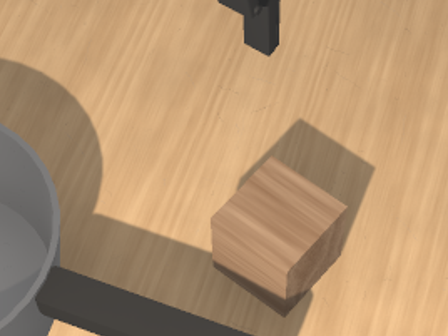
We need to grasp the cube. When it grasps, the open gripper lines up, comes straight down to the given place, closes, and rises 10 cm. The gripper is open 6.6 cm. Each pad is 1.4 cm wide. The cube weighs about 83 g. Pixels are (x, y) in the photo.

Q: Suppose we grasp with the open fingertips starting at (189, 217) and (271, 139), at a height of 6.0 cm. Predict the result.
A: The fingers miss it, and close on air.
